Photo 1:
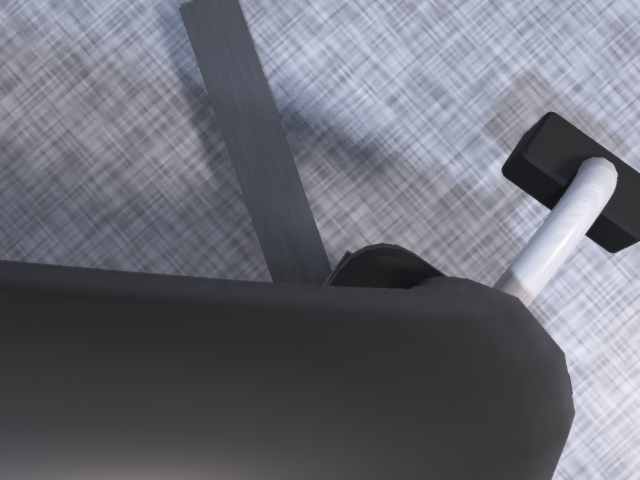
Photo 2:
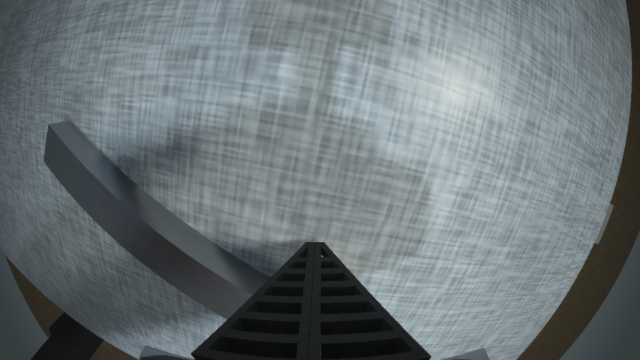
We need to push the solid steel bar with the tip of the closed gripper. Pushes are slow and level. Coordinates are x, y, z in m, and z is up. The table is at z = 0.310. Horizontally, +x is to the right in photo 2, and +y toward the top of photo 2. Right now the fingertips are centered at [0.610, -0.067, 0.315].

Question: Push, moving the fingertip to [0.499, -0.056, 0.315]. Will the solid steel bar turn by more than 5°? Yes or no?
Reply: No
